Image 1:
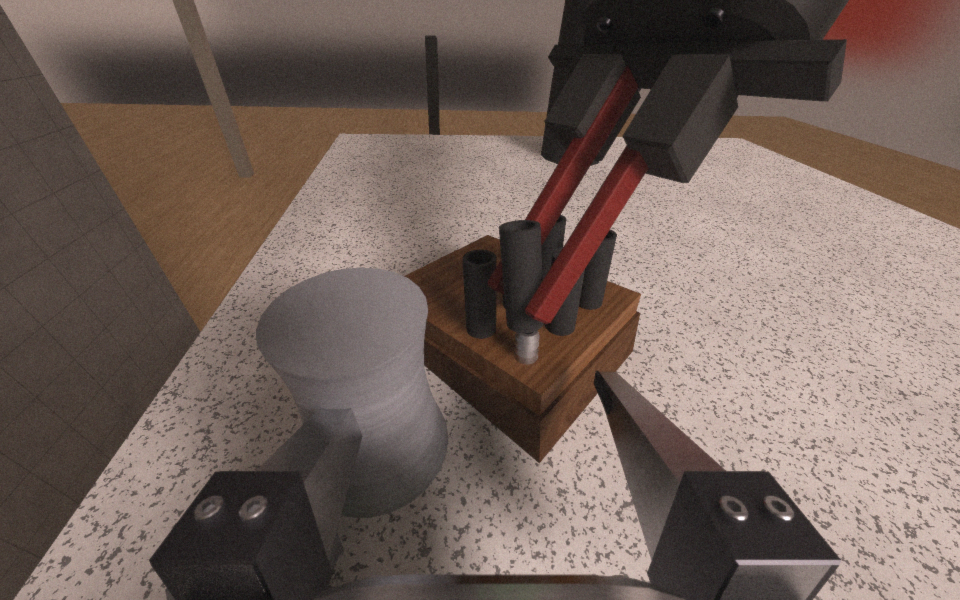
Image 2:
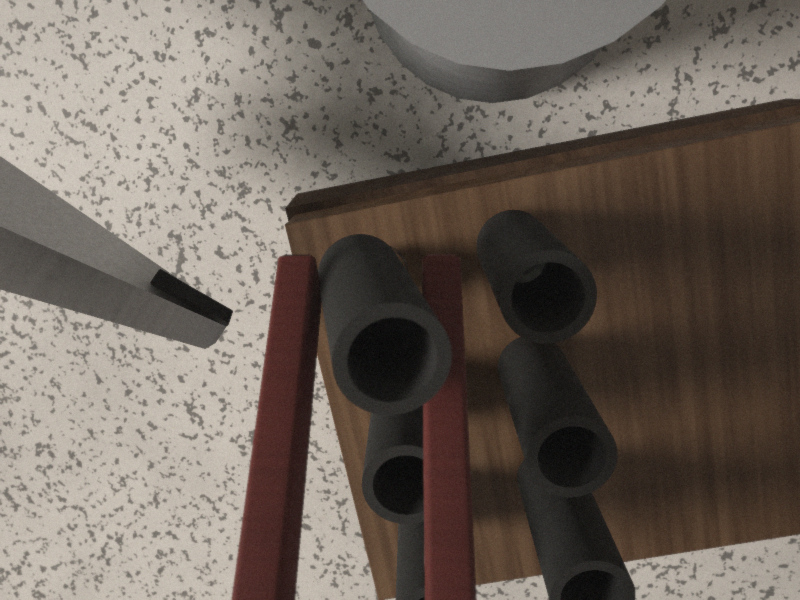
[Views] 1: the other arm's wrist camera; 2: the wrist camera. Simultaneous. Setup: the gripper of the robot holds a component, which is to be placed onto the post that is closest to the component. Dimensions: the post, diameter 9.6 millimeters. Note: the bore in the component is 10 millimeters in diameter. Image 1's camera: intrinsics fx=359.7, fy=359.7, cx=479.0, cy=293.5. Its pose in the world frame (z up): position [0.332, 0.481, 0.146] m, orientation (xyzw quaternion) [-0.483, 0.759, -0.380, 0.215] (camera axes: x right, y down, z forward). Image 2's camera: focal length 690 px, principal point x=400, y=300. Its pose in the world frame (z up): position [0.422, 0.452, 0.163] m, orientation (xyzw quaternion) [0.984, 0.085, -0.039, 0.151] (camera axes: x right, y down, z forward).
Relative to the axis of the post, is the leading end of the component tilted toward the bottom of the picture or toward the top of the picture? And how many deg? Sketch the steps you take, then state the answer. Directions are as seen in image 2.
Leading end at x=359, y=274
30 mm back along its center line: x=384, y=340
If it were straight, that would be at x=340, y=336
The difference has a component of 5.2 px toward the bottom of the picture
At about 8.0 px/mm, that's 5.2 / 8.0 = 0.6 mm
Its rear end leans asin(0.6 / 30) = 1° that way, so its leading end points toward the top of the picture
So: 1° up

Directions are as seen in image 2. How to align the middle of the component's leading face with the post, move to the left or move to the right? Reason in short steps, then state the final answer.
Leading end at x=359, y=274, post at x=379, y=288
Gap along the axis ≈ 7.1 mm
Pushed straight on, it lands at x=362, y=264
Its miss has a component of 16.1 px to the left
Scale that way ≈ 5.86 px/mm
Offset = 16.1 / 5.86 = 2.7 mm
So: Right

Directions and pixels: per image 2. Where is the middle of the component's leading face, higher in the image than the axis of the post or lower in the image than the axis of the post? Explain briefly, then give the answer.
Leading end at x=359, y=274, post at x=379, y=288
Gap along the axis ≈ 7.1 mm
Pushed straight on, it lands at x=362, y=264
Its miss has a component of 23.9 px toward the top of the picture
Scale that way ≈ 5.69 px/mm
Offset = 23.9 / 5.69 = 4.2 mm
So: Higher

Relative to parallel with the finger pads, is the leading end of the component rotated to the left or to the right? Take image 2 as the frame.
Left

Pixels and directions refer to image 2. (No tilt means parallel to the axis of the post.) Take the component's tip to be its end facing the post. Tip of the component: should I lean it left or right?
Right.

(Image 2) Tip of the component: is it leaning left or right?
Left.
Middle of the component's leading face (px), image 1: x=525, y=323
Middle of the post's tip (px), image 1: x=527, y=330
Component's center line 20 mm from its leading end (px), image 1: x=522, y=272
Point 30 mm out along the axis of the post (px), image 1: x=532, y=262
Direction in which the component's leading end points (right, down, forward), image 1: [0.10, 0.89, 0.44]
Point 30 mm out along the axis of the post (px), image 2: x=368, y=348
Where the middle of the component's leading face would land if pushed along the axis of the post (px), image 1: x=524, y=338

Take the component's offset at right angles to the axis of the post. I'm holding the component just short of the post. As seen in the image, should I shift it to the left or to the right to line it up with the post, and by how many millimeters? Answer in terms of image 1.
To the right, 1.1 mm

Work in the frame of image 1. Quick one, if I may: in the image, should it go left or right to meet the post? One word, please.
right

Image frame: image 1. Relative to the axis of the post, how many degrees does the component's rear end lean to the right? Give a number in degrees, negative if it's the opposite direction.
-6
